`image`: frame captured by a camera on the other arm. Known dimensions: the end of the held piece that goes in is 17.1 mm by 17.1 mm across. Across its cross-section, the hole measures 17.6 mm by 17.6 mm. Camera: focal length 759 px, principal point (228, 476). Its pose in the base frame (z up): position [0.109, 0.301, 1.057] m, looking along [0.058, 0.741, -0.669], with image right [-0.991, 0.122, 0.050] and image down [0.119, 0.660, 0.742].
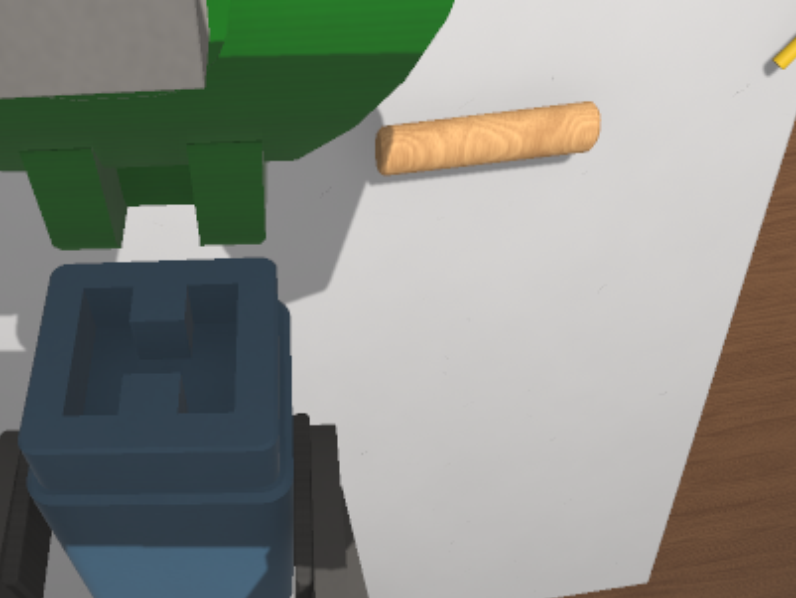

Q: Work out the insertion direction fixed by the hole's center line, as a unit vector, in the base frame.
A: [0.04, 0.98, -0.20]

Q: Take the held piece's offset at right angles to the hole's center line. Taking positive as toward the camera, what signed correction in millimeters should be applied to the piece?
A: +1.0 mm
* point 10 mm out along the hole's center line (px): (138, 278)
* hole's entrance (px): (154, 346)
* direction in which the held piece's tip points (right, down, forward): [0.08, 0.50, 0.86]
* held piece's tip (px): (168, 179)

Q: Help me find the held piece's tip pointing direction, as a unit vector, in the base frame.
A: [0.03, 0.98, -0.20]
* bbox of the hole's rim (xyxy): [63, 284, 238, 415]

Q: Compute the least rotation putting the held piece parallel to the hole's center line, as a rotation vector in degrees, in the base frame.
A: [0, 0, 0]
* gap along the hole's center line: 19.5 mm

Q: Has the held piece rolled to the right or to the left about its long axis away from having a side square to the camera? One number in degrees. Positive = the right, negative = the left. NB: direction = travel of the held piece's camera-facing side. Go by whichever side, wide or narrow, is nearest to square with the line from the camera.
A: -11

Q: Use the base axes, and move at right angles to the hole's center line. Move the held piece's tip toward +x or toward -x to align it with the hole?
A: +x
